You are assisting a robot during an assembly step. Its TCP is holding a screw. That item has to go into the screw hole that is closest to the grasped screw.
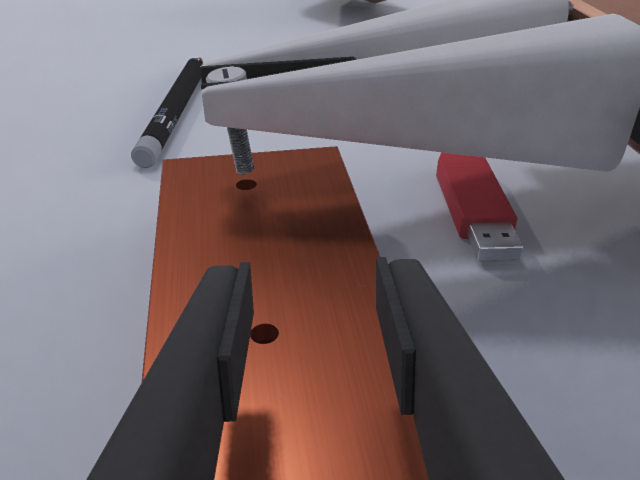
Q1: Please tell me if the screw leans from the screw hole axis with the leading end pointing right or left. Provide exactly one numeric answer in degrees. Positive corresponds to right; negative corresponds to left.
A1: 6

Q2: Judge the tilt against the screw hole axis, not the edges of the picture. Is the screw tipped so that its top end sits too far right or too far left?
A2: left

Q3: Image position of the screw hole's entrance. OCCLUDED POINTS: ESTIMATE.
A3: [246, 184]

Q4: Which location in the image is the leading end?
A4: [245, 169]

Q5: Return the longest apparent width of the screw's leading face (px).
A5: 18

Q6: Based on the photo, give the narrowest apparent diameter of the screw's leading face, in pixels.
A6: 9

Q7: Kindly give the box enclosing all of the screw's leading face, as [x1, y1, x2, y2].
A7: [236, 165, 254, 174]

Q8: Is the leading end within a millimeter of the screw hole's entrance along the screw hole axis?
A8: No

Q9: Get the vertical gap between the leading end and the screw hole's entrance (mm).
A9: 4.5

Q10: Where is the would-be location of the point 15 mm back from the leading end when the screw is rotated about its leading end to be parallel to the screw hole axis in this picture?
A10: [240, 117]

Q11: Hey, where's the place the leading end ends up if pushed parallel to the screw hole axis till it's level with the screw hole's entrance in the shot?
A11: [246, 184]
